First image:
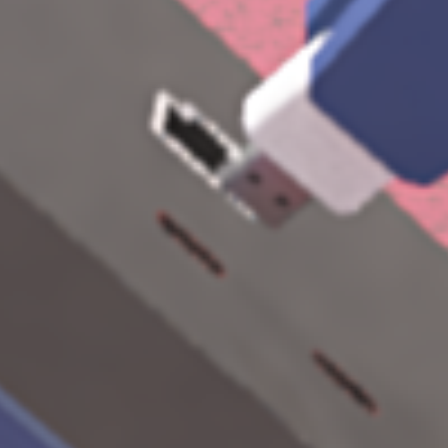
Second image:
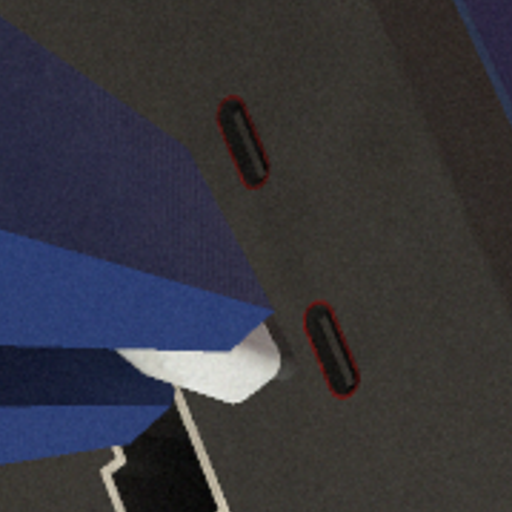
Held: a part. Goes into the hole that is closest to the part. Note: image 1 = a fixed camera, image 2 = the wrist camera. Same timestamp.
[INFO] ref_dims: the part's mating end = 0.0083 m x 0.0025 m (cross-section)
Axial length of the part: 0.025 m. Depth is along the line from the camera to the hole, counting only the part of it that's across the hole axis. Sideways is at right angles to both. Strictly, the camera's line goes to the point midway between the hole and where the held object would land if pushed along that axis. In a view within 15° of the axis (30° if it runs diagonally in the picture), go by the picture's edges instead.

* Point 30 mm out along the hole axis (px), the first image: (414, 39)
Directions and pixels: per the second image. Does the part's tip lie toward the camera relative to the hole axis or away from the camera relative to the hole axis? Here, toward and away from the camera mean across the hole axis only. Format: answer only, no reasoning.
Away
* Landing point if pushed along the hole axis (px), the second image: (317, 347)
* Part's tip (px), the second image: (270, 337)
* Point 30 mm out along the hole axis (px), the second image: (87, 295)
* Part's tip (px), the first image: (245, 202)
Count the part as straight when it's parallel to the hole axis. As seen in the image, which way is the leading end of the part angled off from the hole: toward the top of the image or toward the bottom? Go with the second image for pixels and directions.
bottom
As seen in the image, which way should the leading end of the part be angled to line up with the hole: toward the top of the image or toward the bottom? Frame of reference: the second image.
top
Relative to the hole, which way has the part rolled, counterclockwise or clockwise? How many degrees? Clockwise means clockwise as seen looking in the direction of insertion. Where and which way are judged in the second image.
Counterclockwise, 6 degrees
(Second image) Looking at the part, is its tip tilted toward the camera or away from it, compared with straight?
away
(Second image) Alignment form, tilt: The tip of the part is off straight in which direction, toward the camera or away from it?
The tip is off straight by 5° away from the camera.
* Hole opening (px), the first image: (190, 244)
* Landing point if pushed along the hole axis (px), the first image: (198, 245)
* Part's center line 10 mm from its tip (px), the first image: (318, 141)
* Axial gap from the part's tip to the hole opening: 7 mm
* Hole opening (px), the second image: (331, 349)
